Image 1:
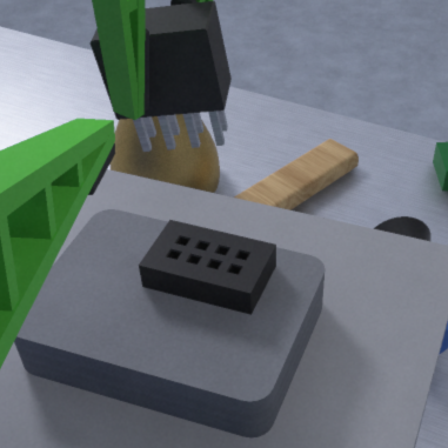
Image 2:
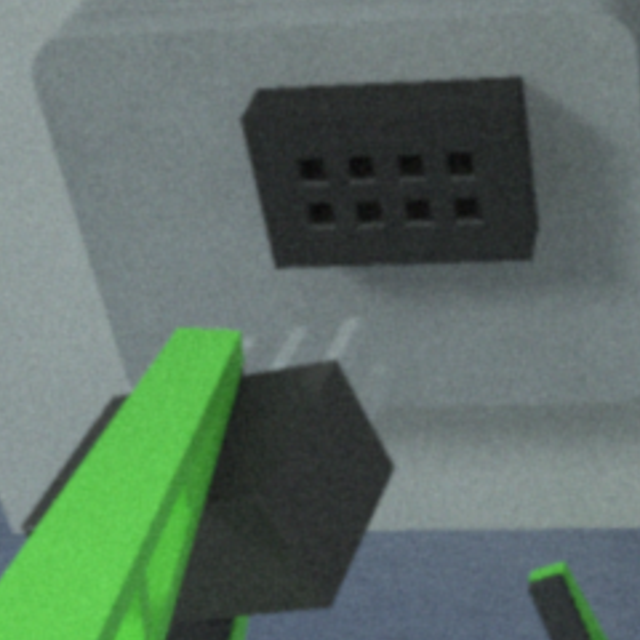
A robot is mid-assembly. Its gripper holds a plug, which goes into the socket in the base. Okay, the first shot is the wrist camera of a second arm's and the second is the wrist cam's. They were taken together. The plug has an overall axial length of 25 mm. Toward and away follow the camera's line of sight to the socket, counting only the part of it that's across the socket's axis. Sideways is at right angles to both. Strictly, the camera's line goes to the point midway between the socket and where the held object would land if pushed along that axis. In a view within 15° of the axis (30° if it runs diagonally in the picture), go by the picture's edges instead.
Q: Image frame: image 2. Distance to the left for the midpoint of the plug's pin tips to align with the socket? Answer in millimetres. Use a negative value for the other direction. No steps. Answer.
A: -3
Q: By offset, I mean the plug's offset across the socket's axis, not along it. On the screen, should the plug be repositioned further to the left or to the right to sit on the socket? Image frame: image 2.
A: It should be repositioned further to the right.
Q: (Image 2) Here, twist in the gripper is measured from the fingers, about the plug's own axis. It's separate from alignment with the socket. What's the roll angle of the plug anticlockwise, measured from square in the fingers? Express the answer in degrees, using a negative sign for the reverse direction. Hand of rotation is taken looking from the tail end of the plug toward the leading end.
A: 22
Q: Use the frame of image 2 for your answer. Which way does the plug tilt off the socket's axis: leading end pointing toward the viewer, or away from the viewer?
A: toward
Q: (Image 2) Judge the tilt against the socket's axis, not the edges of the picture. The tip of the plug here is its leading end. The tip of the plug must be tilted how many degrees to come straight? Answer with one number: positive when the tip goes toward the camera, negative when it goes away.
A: -6°
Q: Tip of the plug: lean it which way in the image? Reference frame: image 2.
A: Left
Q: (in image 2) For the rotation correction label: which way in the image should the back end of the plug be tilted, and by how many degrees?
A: Right, 6°
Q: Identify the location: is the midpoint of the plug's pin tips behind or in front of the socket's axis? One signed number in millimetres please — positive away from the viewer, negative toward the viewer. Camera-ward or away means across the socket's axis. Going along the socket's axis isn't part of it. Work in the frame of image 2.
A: 1
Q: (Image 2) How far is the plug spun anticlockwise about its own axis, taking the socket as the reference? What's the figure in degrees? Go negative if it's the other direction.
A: 15
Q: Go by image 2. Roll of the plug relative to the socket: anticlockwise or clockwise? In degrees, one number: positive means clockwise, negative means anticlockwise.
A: -15
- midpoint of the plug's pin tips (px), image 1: (185, 139)
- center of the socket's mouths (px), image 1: (208, 254)
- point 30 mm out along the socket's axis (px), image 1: (198, 144)
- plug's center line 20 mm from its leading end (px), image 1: (160, 46)
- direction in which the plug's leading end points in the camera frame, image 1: [0.14, 0.66, 0.74]
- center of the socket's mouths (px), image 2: (389, 191)
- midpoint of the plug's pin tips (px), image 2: (293, 362)
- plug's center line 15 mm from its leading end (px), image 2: (225, 479)
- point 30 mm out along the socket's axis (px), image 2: (327, 360)
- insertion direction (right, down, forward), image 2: [0.08, -0.60, 0.80]
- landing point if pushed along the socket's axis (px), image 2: (361, 190)
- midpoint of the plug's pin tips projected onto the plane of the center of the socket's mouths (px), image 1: (197, 251)
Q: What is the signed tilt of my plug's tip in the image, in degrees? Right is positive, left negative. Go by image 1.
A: 9°
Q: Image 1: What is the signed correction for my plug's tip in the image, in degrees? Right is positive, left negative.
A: -9°
